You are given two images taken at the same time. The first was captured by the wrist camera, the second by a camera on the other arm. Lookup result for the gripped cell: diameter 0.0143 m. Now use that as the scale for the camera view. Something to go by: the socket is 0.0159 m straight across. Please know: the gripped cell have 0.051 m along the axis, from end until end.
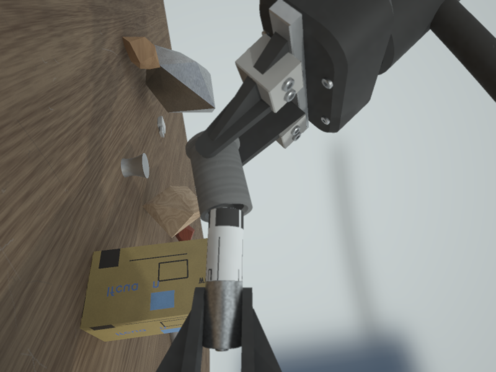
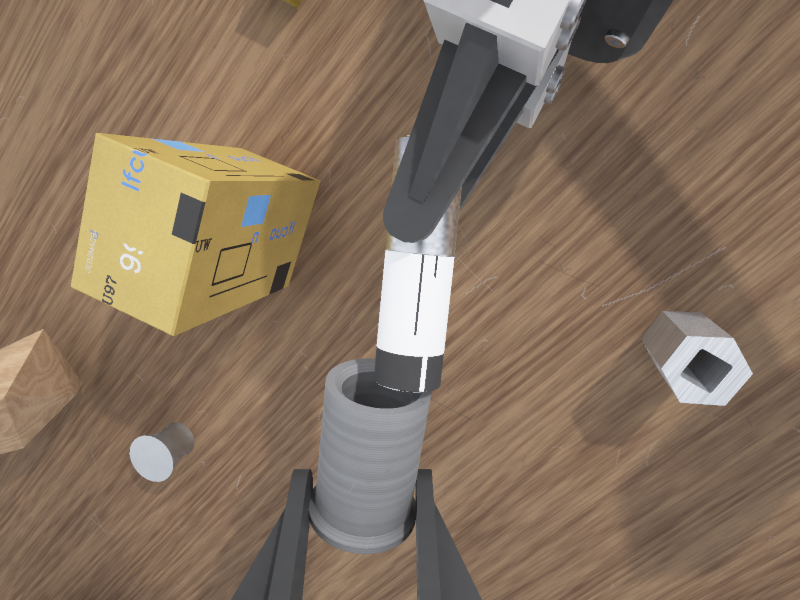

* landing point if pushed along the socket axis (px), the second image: [405, 389]
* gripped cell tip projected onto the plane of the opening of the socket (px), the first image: [225, 207]
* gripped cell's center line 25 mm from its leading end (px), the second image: [418, 265]
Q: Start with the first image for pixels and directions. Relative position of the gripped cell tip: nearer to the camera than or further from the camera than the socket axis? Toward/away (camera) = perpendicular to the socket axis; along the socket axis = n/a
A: nearer
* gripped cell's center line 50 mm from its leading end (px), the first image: [222, 346]
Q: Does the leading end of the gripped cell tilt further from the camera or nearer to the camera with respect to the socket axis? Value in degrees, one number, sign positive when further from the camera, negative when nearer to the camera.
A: -5
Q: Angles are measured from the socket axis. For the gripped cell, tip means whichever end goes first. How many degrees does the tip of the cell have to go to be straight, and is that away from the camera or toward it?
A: 5°, away from the camera
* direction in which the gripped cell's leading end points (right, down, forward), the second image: [-0.10, 0.99, 0.12]
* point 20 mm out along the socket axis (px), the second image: [390, 297]
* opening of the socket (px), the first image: [226, 212]
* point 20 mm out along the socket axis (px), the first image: [236, 258]
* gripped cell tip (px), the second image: [406, 382]
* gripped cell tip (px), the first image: [226, 211]
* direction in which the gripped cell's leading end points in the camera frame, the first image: [0.01, -0.94, 0.34]
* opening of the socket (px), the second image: [379, 383]
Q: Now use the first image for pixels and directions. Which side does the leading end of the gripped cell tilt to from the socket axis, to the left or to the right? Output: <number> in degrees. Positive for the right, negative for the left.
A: 13
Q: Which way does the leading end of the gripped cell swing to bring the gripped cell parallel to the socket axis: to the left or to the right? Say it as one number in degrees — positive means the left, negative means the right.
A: 13
